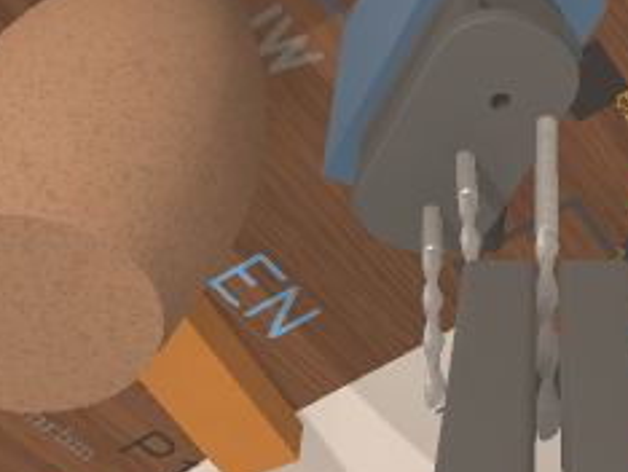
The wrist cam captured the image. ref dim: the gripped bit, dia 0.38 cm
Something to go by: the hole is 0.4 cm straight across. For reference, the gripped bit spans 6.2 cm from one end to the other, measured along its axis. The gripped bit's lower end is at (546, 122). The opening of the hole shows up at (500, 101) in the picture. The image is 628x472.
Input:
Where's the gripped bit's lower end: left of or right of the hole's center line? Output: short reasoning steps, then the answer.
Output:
Leading end at (546, 122), hole at (500, 101)
Gap along the axis ≈ 7.6 mm
Pushed straight in, it lands at (541, 100)
Its miss has a component of 40.5 px right
Scale that way ≈ 5.05 px/mm
Offset = 40.5 / 5.05 = 8.0 mm
So: right
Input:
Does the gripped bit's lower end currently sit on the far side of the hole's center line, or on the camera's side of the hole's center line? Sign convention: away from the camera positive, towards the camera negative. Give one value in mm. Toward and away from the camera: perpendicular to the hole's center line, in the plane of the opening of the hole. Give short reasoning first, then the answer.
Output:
Leading end at (546, 122), hole at (500, 101)
Gap along the axis ≈ 7.6 mm
Pushed straight in, it lands at (541, 100)
Its miss has a component of 6.0 px away from the camera
Scale that way ≈ 4.22 px/mm
Offset = 6.0 / 4.22 = 1.4 mm
So: +1.4
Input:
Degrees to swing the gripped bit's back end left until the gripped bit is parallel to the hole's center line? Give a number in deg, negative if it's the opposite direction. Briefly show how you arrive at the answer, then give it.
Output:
Leading end at (546, 122)
50 mm back along its center line: (548, 355)
If it were straight, that would be at (591, 324)
The difference has a component of 47.6 px left
At about 6.98 px/mm, that's 47.6 / 6.98 = 6.8 mm
Its back end leans asin(6.8 / 50) = 8° that way, so its leading end points right
So: -8
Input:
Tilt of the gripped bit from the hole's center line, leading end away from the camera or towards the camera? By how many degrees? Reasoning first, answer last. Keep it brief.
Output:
If it were straight, the gripped bit would be seen about 36° from end-on
It's seen about 42° from end-on
Its back end leans 42 - 36 = 6° away from the camera, so its leading end points towards the camera
So: towards, 6 degrees
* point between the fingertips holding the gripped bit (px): (547, 305)
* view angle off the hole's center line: 34 degrees
